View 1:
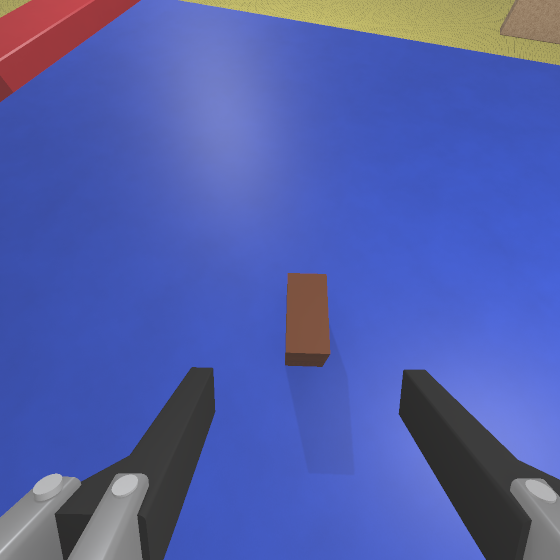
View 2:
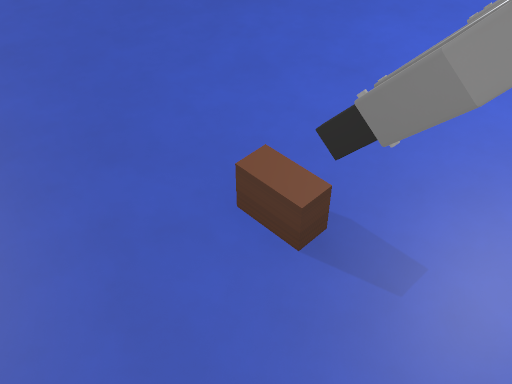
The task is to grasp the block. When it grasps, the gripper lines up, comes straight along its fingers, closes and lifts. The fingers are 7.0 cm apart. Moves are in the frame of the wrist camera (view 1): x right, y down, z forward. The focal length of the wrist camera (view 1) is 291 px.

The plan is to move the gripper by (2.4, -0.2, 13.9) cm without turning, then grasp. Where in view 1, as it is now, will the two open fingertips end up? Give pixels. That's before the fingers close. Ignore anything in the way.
(279, 326) and (361, 327)

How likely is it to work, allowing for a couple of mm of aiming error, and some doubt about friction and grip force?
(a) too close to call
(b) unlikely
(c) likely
c

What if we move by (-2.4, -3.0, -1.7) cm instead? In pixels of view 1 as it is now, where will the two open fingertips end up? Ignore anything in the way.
(127, 318) and (349, 320)

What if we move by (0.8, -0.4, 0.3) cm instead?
(237, 375) and (418, 377)

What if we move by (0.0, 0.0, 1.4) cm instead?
(221, 377) and (387, 379)

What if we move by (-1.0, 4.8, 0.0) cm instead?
(188, 519) and (374, 521)
